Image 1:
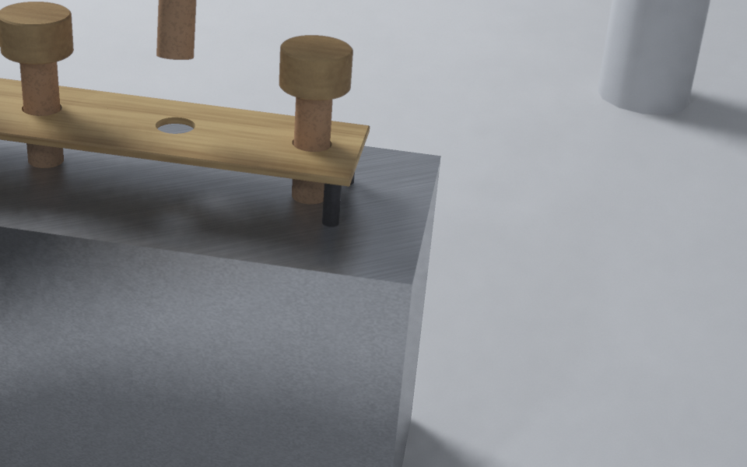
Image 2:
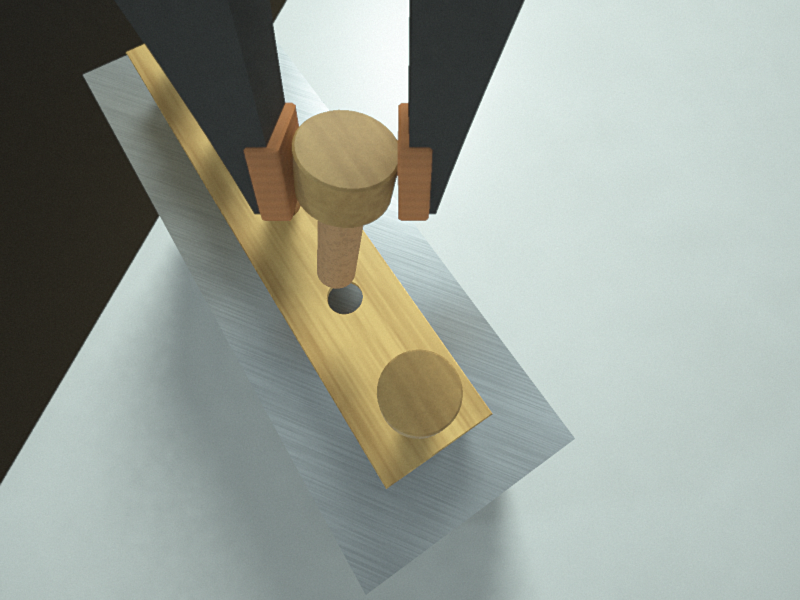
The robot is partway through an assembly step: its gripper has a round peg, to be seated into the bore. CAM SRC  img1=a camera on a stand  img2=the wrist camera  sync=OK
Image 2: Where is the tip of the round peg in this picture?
(336, 271)
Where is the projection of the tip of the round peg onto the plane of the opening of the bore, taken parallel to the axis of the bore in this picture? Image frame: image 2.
(345, 297)
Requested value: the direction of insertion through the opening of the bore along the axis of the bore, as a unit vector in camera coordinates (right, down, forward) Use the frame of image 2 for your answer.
[0.00, 0.33, 0.94]
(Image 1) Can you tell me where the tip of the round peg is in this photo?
(175, 56)
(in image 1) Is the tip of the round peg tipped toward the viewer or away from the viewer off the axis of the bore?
toward
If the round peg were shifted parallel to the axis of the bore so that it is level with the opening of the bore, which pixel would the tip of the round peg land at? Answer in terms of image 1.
(176, 125)
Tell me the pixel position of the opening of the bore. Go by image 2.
(344, 297)
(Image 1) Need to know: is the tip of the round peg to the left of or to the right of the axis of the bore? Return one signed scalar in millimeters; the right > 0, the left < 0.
0
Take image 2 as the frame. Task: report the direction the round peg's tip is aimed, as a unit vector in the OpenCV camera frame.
[-0.17, 0.44, 0.88]
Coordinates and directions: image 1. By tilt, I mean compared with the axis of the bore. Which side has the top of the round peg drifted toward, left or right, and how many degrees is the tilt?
Right, 3°
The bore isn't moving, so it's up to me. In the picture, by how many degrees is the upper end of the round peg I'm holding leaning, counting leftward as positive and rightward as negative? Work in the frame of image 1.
-3°
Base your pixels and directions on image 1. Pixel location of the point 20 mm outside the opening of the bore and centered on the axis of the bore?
(174, 62)
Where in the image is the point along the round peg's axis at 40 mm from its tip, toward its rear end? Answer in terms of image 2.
(345, 174)
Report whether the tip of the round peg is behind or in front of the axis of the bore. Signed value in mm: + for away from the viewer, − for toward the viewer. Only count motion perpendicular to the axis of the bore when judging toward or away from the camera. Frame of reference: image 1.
0
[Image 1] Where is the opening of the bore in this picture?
(175, 125)
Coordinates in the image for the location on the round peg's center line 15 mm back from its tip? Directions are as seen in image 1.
(177, 4)
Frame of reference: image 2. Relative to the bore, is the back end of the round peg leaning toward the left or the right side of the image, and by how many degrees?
Toward the right side, 12 degrees
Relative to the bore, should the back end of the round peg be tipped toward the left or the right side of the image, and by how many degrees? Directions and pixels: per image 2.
Toward the left side, 12 degrees
